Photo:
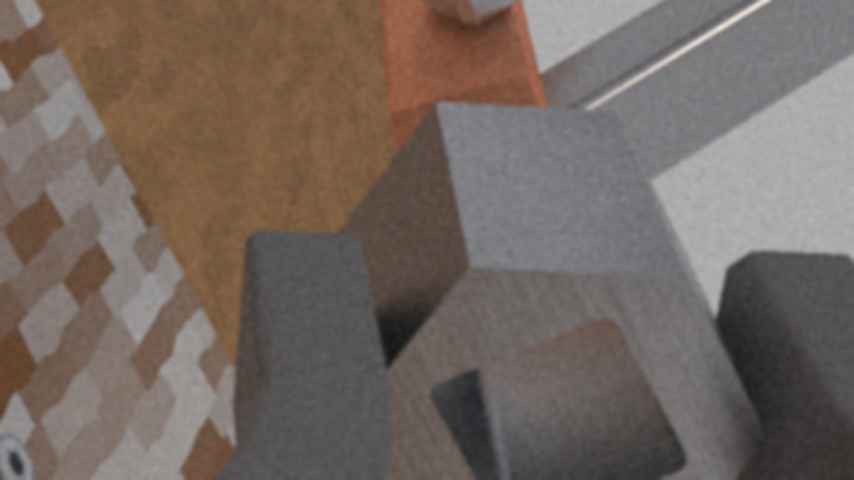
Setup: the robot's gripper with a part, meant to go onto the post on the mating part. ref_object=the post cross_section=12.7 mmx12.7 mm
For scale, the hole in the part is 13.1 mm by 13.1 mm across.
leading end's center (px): [510, 238]
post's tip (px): [478, 154]
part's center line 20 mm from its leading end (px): [550, 393]
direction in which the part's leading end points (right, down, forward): [0.06, -0.34, 0.94]
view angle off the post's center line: 32°
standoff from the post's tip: 15.1 mm
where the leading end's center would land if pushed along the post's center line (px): [492, 138]
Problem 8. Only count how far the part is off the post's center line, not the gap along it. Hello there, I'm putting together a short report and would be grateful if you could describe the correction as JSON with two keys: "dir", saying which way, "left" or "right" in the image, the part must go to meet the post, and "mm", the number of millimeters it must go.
{"dir": "left", "mm": 1.5}
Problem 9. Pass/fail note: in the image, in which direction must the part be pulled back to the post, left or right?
Left
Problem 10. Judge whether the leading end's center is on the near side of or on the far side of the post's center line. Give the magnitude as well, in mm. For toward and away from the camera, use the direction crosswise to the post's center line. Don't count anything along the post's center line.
near side, 1.4 mm
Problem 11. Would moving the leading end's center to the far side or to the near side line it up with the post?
far side
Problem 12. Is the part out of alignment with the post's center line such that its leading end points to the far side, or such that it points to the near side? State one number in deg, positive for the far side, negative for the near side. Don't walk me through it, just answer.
3
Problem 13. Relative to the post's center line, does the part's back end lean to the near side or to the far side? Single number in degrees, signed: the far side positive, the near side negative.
-3
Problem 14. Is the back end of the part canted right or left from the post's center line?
right
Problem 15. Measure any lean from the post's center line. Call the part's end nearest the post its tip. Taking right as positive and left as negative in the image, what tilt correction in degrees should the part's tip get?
2°
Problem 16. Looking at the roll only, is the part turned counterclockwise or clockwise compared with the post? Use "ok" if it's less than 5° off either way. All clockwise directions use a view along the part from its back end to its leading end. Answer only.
counterclockwise
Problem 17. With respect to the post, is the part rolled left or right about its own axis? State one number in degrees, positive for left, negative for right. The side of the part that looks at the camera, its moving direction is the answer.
7
